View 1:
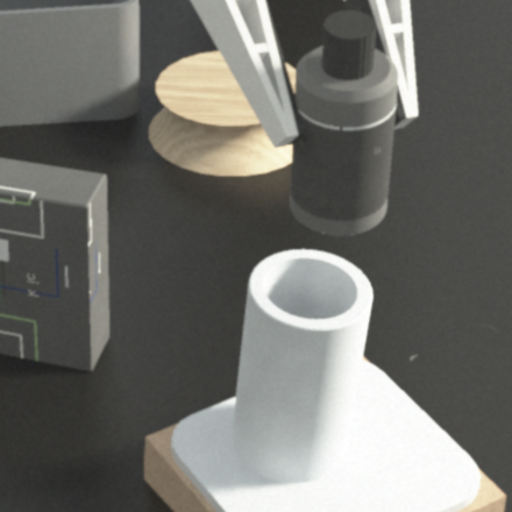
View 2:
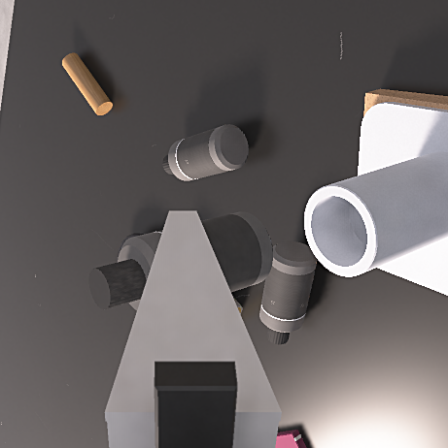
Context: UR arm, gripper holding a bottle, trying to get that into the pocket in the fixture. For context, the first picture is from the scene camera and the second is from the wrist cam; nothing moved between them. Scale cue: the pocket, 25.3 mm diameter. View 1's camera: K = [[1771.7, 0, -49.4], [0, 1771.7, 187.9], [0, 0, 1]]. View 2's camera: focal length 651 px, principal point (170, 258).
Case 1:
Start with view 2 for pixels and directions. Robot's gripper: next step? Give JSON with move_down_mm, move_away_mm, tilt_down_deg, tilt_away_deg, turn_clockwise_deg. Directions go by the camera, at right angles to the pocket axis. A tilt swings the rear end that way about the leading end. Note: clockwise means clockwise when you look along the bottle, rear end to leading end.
{"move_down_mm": 5.1, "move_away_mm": -5.8, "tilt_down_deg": 3, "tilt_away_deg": 3, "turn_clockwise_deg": 0}
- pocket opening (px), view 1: (310, 288)
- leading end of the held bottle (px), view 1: (337, 210)
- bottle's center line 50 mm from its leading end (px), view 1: (348, 49)
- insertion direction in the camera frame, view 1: [0.02, 0.79, 0.62]
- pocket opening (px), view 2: (338, 231)
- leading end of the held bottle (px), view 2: (251, 246)
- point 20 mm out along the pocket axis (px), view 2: (296, 247)
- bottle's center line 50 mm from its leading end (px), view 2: (121, 282)
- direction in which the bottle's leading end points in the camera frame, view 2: [0.81, -0.22, 0.54]
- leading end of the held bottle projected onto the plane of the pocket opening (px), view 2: (321, 222)
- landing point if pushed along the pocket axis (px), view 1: (323, 306)
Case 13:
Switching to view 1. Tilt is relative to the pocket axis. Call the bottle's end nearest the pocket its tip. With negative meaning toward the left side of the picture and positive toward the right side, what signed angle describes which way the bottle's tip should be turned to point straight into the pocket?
-3°
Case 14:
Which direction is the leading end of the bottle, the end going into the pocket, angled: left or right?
right
